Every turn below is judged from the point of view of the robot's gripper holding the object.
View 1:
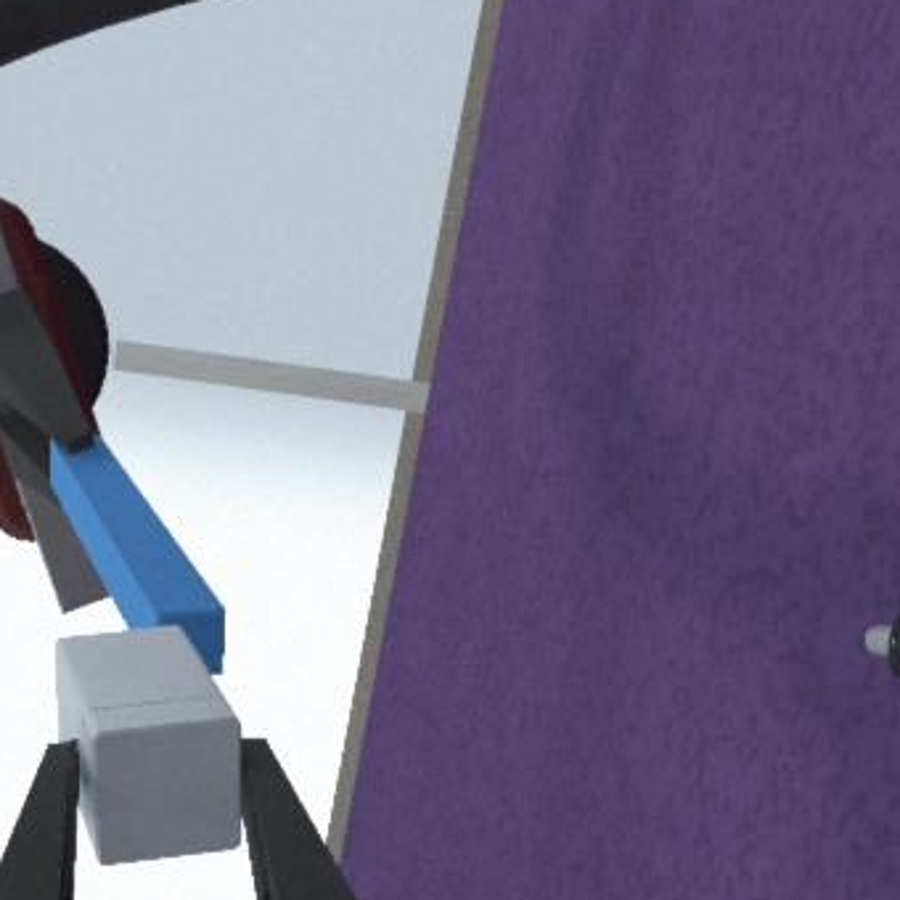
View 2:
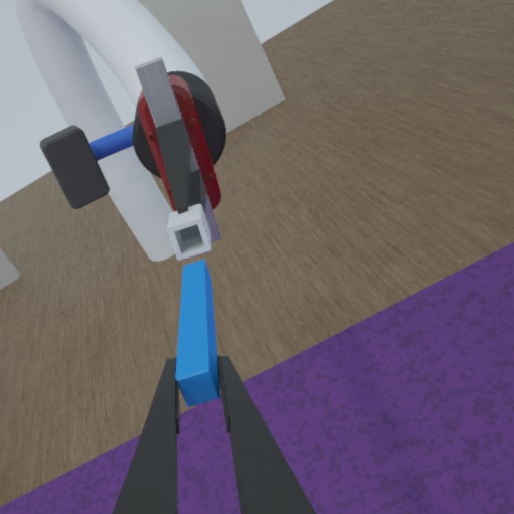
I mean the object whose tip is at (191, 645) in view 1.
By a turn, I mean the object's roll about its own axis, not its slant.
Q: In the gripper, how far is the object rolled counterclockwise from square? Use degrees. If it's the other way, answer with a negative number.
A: 17

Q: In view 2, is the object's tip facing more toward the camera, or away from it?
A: away

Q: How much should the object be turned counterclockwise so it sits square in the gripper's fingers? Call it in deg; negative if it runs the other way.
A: -17
